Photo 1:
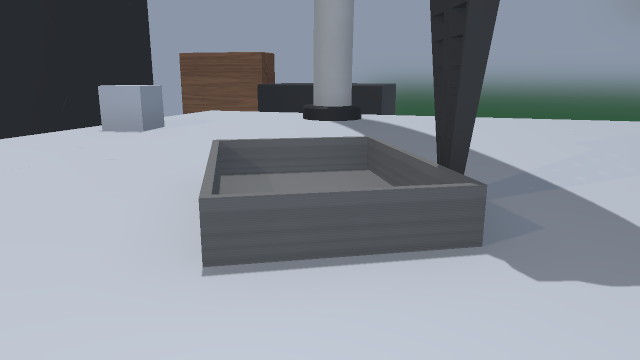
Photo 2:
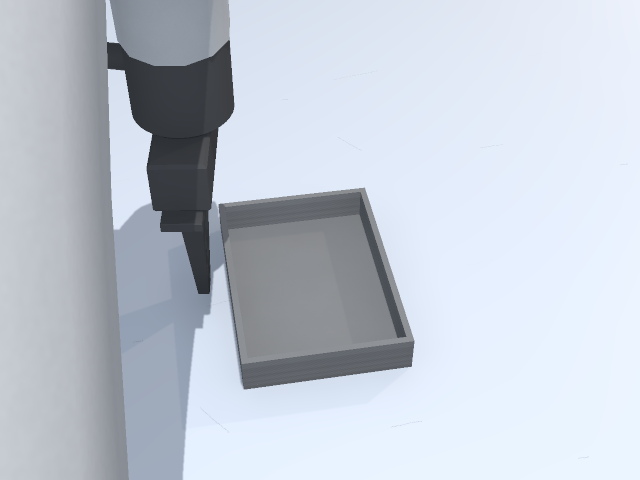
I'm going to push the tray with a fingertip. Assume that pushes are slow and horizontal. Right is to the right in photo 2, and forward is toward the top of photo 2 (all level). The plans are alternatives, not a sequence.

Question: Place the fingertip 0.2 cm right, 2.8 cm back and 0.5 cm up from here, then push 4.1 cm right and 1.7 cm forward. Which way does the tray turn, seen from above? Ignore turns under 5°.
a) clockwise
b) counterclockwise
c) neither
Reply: c

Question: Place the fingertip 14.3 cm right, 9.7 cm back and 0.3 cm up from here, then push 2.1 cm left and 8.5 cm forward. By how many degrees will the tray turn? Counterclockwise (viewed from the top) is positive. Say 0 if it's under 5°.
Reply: 23

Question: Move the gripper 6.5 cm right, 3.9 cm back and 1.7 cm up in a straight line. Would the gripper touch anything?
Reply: Yes.

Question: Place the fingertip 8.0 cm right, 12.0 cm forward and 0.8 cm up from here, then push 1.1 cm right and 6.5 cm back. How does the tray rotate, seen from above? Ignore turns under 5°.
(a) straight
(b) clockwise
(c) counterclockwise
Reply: b

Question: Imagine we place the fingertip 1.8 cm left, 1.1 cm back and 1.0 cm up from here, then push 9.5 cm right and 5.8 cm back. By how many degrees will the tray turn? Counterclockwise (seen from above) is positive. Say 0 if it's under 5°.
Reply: 30

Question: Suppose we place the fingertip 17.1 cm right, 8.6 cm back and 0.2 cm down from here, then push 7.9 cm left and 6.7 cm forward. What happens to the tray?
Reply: It slides, and turns clockwise by about 10° (seen from above).

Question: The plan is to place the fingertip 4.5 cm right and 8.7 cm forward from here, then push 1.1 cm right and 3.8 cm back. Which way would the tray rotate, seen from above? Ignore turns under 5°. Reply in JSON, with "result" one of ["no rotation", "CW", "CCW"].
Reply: {"result": "no rotation"}

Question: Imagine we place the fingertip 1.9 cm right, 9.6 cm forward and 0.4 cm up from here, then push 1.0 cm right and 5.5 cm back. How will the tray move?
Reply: It slides, and turns counterclockwise by about 10° (seen from above).

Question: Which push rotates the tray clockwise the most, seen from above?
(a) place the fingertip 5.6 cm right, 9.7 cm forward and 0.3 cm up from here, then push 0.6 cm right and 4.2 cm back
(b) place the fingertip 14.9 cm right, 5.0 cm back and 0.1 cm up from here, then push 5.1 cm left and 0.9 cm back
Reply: (b)

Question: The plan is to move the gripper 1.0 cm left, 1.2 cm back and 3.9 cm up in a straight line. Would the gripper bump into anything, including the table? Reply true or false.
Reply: false
